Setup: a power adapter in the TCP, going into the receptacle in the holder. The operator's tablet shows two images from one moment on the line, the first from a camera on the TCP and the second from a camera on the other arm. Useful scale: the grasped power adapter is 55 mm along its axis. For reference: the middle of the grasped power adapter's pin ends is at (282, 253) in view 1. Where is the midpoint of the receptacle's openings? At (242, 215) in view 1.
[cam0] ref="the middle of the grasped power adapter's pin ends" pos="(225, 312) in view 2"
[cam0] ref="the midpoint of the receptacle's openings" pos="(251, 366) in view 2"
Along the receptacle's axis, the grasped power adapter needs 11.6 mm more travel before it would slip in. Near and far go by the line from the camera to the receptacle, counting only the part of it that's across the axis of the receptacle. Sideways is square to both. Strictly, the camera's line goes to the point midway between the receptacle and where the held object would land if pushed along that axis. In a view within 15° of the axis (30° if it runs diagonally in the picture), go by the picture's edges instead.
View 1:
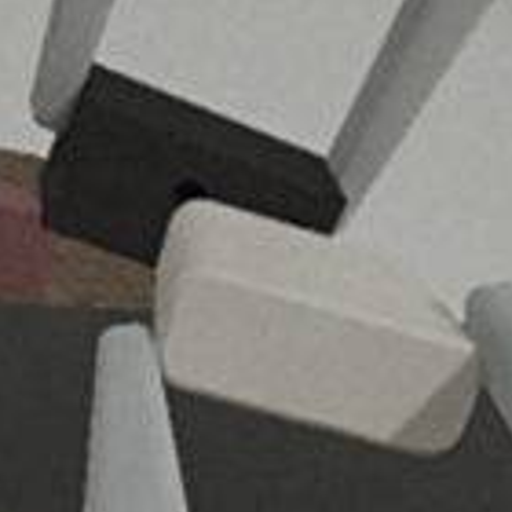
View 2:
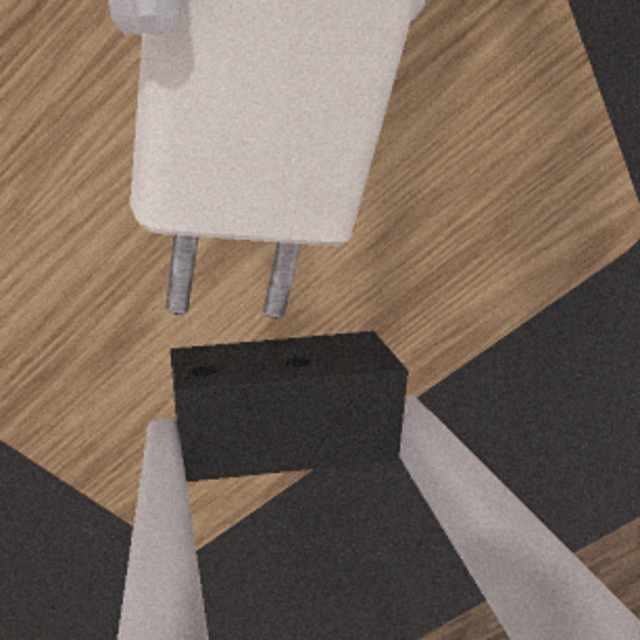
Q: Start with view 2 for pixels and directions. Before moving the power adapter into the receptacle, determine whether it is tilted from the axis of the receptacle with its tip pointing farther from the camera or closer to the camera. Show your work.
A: If it were straight, the power adapter would be seen about 72° from end-on
It's seen about 65° from end-on
Its rear end leans 72 - 65 = 7° closer to the camera, so its tip points farther from the camera
Answer: Farther
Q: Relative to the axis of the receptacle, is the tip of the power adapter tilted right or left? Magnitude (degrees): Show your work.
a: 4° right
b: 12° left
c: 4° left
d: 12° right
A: Tip at (225, 312)
30 mm back along its center line: (255, 141)
If it were straight, that would be at (218, 135)
The difference has a component of 37.1 px right
At about 6.11 px/mm, that's 37.1 / 6.11 = 6.1 mm
Its rear end leans asin(6.1 / 30) = 12° that way, so its tip points left
Answer: b
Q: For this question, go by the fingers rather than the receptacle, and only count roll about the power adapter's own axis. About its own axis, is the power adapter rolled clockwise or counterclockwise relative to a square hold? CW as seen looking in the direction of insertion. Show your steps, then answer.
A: Across its tip, its midline runs from (165, 309) to (283, 314)
Square in the fingers, that would run from (174, 321) to (273, 304)
So it's rolled about 22° clockwise
Answer: Clockwise
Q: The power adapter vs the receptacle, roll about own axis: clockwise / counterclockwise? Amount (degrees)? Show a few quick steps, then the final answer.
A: Across its tip, its midline runs from (165, 309) to (283, 314)
Matched to the receptacle, that would run from (164, 306) to (285, 318)
So it's rolled about 7° counterclockwise
Answer: Counterclockwise, 7°
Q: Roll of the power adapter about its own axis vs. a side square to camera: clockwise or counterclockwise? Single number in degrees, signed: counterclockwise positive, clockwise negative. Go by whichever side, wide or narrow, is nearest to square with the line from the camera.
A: 18
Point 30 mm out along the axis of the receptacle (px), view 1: (274, 302)
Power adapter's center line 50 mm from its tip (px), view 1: (315, 352)
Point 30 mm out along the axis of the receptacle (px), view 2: (247, 206)
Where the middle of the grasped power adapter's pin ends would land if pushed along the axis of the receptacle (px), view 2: (228, 369)
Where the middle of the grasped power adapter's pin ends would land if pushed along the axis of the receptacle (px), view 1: (269, 221)
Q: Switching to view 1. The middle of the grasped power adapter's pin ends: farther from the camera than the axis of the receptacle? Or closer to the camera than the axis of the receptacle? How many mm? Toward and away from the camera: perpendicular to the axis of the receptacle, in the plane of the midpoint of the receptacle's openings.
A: Farther, 3.0 mm
